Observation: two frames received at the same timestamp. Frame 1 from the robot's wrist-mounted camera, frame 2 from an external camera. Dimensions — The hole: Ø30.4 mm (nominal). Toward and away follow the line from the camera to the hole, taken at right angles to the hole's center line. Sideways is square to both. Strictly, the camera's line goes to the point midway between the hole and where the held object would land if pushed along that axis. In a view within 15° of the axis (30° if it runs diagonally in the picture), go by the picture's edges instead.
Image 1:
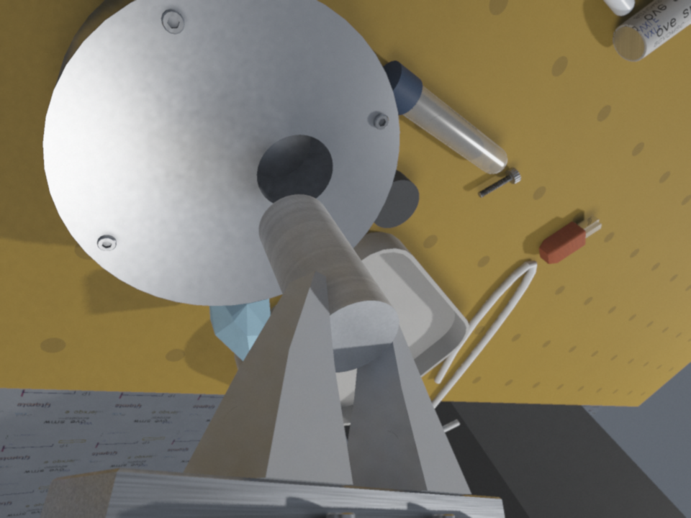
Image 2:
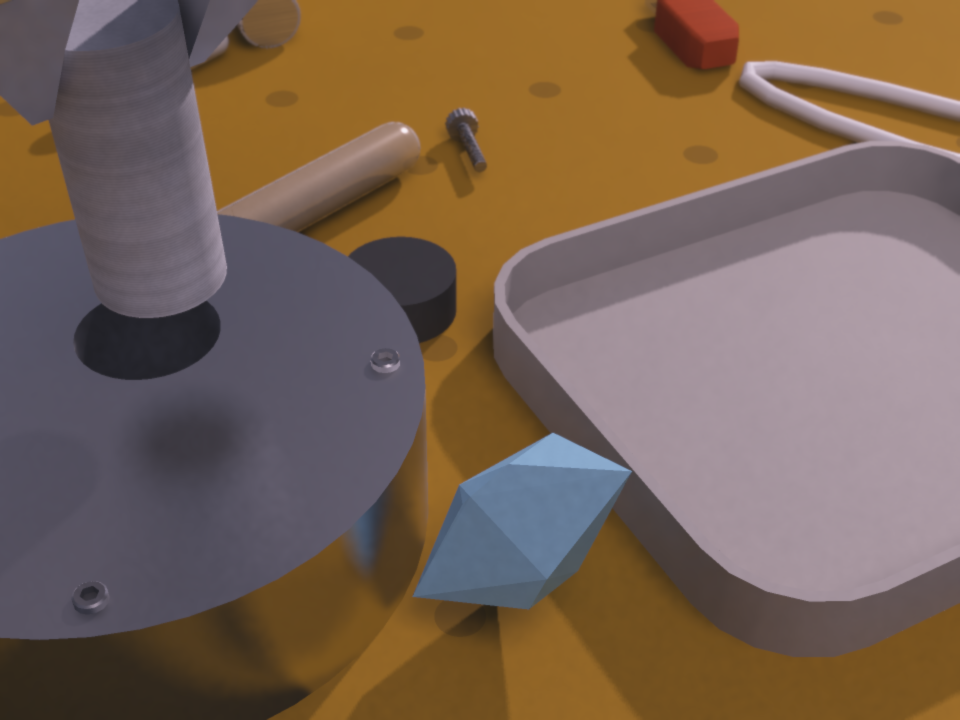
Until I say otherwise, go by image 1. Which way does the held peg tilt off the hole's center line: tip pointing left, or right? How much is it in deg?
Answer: 1 degree right
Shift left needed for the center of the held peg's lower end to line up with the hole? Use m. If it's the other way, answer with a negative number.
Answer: -0.011
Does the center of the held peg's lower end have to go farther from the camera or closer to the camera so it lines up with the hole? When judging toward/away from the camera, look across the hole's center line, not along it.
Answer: closer
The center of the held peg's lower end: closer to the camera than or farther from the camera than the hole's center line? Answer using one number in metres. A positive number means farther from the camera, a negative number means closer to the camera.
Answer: 0.005
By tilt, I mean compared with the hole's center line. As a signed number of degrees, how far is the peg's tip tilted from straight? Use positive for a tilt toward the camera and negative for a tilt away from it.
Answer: -2°
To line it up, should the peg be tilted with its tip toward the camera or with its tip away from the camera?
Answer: Tilt it 2° with its tip toward the camera.
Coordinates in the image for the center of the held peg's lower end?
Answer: [294, 226]
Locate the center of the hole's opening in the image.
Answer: [296, 173]
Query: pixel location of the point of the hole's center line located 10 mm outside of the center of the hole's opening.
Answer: [304, 185]
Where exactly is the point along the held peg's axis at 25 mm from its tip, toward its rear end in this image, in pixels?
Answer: [317, 268]
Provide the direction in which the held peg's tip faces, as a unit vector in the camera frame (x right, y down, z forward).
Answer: [-0.37, -0.57, 0.73]
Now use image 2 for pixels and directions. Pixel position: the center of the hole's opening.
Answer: [147, 332]
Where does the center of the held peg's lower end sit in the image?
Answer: [160, 275]
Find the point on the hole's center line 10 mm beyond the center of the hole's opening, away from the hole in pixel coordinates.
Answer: [140, 294]
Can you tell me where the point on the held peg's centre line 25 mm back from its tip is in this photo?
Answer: [136, 167]
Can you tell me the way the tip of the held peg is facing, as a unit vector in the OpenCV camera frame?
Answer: [0.03, 0.75, 0.66]
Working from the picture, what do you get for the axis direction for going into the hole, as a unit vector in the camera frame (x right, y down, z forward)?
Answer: [0.00, 0.76, 0.65]
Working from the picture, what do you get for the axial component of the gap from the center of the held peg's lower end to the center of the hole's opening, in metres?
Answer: 0.022
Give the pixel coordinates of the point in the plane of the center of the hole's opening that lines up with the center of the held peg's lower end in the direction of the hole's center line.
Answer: [176, 360]
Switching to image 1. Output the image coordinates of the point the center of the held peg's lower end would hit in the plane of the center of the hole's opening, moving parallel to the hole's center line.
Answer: [277, 196]
